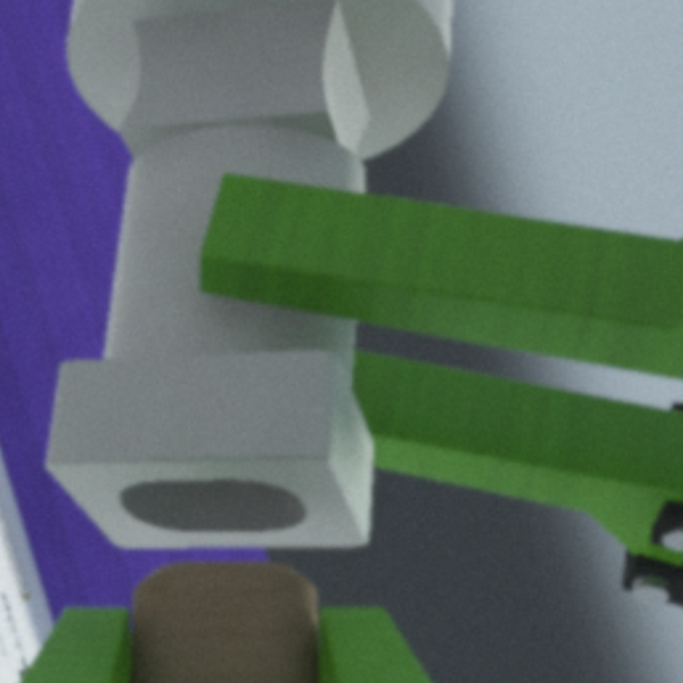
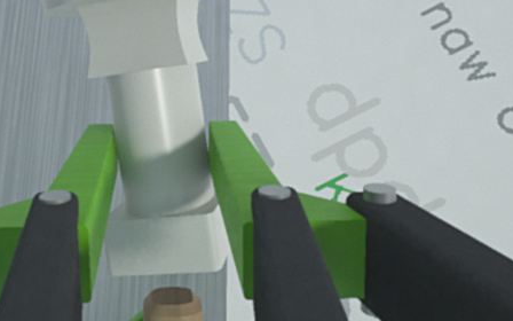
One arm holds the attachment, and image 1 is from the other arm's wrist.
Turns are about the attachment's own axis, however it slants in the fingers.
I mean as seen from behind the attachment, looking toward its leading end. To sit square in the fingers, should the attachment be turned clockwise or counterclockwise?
counterclockwise
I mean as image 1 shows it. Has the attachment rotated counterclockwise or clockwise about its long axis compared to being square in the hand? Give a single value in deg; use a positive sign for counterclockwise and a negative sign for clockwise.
14.1
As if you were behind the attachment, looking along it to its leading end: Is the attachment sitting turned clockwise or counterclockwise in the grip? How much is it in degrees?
14.1° clockwise
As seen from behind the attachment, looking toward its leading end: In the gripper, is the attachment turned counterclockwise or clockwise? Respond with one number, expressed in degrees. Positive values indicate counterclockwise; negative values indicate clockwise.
-14.1
